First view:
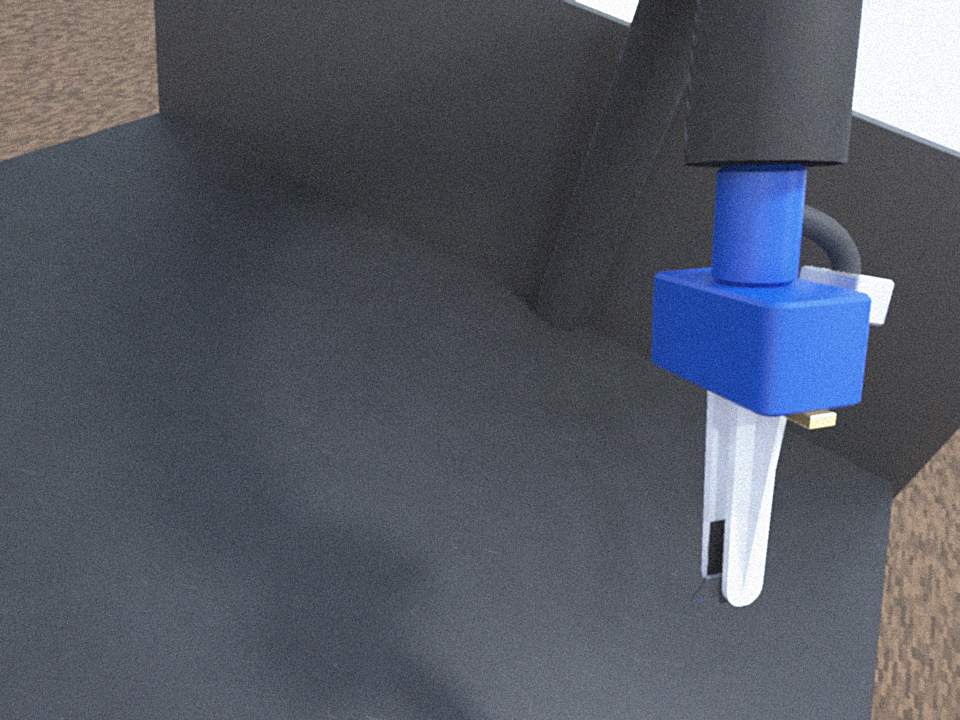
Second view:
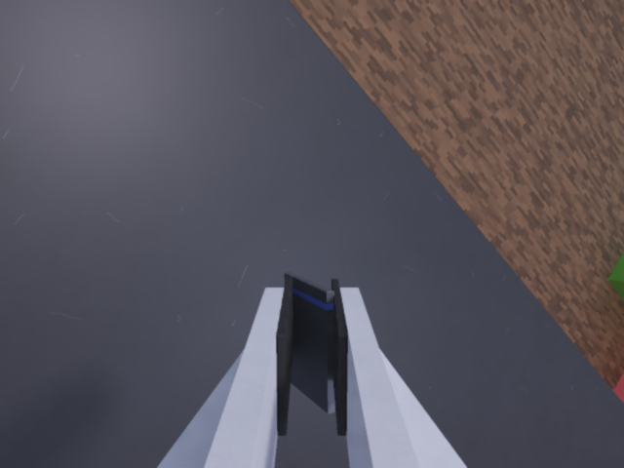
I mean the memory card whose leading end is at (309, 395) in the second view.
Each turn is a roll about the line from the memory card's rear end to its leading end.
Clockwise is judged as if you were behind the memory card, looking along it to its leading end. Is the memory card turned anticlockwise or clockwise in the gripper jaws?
Anticlockwise

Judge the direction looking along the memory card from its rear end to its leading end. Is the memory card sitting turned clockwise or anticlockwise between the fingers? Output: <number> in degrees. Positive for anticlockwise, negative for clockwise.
28

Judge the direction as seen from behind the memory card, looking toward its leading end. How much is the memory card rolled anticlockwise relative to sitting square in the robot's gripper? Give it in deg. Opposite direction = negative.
28

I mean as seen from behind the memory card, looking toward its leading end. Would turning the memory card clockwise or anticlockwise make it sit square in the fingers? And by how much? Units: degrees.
28 deg clockwise
